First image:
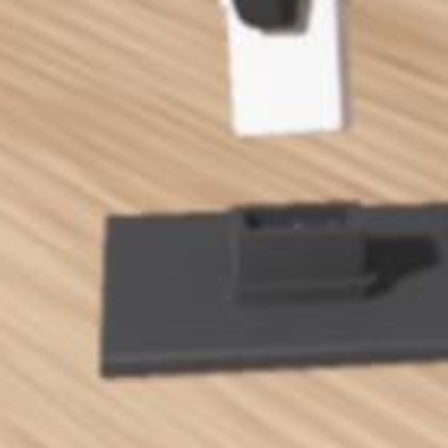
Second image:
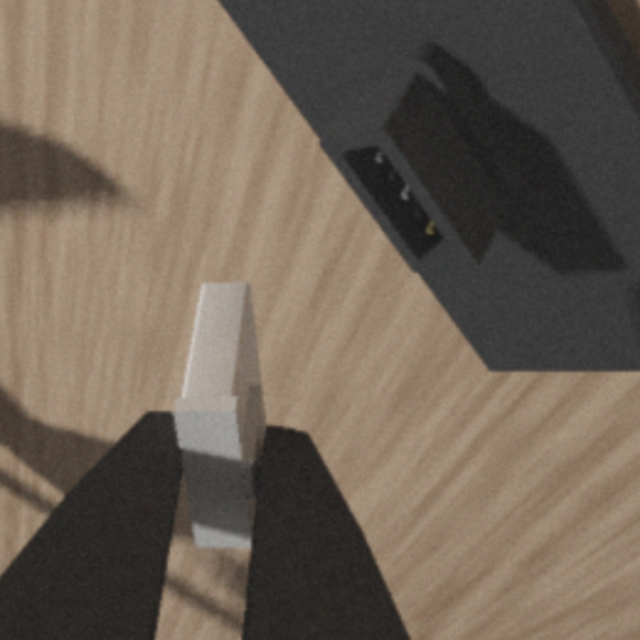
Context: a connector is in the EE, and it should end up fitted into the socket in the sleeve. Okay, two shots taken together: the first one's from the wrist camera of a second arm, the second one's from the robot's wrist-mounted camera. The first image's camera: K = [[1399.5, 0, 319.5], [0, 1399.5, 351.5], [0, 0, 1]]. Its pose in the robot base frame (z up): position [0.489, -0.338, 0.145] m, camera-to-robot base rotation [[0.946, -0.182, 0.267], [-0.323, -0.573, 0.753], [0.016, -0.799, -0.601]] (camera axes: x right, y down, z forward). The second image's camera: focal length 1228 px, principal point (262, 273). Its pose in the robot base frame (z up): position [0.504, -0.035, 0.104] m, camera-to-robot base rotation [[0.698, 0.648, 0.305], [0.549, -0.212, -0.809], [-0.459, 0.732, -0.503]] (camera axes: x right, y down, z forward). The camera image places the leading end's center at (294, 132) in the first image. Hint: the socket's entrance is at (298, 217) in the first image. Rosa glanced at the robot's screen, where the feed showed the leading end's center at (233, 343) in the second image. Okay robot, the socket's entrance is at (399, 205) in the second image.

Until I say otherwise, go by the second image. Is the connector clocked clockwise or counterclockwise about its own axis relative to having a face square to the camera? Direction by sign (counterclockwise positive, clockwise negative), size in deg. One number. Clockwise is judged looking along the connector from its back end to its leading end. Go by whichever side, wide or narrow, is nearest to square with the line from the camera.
11
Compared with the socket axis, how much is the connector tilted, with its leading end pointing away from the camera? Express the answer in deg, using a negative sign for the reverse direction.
25
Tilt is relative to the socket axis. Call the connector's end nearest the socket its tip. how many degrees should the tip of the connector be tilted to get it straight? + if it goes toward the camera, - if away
+25°
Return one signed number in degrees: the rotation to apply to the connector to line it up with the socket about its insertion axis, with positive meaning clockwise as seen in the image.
-29
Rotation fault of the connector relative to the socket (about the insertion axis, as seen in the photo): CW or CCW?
CW
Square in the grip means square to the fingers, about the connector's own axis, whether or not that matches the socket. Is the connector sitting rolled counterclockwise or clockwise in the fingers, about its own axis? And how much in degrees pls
Counterclockwise, 11°
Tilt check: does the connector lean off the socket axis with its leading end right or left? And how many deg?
Left, 16°
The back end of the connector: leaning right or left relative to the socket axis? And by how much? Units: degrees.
Right, 16°
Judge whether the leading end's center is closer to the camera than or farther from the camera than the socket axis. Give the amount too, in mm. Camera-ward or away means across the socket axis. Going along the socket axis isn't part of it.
Farther, 8.2 mm
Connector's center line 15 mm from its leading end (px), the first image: (288, 34)
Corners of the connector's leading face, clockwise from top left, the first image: (235, 135), (340, 128), (354, 128), (250, 135)
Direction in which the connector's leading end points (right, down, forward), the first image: [0.05, 0.99, 0.13]
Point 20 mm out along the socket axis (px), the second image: (326, 333)
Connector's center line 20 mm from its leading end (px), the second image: (216, 469)
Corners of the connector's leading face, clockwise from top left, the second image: (201, 281), (250, 280), (264, 401), (218, 402)
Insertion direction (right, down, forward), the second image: [0.46, -0.73, 0.50]
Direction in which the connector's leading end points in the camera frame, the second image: [0.07, -0.59, 0.80]
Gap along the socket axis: 22.7 mm
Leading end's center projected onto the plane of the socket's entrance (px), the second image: (320, 204)
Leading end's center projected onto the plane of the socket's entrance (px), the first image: (293, 254)
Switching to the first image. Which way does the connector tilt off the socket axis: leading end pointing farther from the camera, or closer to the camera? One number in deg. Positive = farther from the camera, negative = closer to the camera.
-29
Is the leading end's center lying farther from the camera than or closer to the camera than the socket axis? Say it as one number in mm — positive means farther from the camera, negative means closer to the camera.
-11.7
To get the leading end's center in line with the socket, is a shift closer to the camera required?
No
